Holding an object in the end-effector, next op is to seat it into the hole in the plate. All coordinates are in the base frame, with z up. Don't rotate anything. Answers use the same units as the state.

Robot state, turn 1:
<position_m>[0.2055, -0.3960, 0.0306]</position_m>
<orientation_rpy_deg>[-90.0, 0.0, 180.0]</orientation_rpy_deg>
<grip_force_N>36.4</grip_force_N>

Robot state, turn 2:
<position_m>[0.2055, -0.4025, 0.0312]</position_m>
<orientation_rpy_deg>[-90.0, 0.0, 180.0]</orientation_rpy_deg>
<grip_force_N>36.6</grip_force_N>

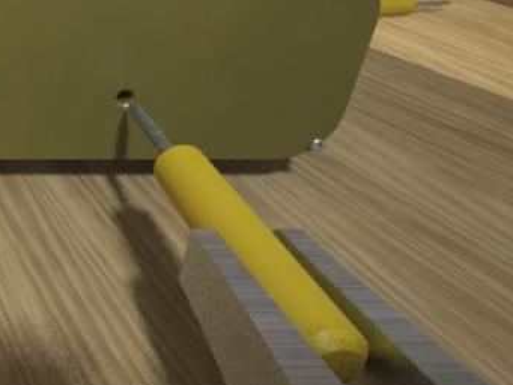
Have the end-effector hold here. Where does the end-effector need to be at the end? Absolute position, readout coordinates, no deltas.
[0.2055, -0.4025, 0.0312]
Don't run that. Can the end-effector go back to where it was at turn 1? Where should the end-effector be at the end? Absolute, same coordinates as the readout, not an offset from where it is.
[0.2055, -0.3960, 0.0306]
